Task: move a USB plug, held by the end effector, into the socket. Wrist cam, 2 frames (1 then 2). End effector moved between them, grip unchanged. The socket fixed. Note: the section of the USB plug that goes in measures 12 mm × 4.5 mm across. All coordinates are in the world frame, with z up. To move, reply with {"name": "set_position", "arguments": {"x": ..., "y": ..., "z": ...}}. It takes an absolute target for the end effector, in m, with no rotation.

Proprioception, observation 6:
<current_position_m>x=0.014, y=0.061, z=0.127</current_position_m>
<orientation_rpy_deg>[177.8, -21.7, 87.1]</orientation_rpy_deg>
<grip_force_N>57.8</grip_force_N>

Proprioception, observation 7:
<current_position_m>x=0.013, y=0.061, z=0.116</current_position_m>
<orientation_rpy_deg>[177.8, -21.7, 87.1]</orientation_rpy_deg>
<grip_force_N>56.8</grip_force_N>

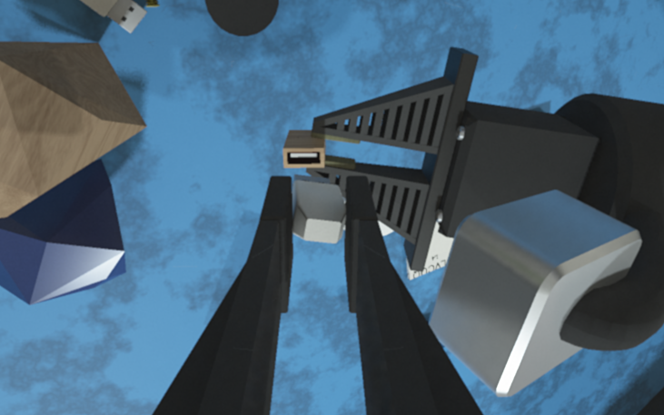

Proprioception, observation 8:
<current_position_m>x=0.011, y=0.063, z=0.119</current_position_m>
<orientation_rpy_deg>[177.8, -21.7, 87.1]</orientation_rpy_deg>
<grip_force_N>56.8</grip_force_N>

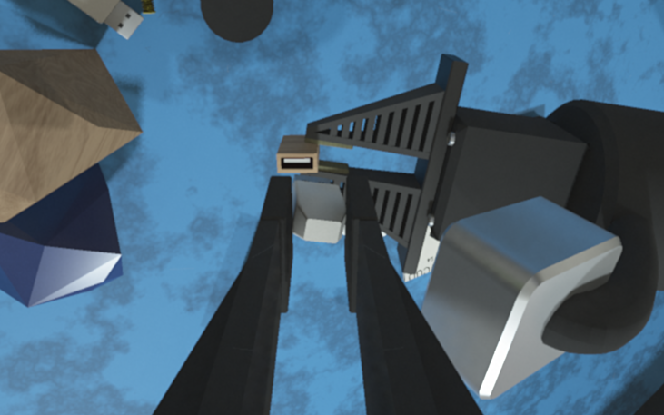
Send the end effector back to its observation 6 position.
{"name": "set_position", "arguments": {"x": 0.014, "y": 0.061, "z": 0.127}}

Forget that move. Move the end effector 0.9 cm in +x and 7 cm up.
{"name": "set_position", "arguments": {"x": 0.020, "y": 0.063, "z": 0.189}}
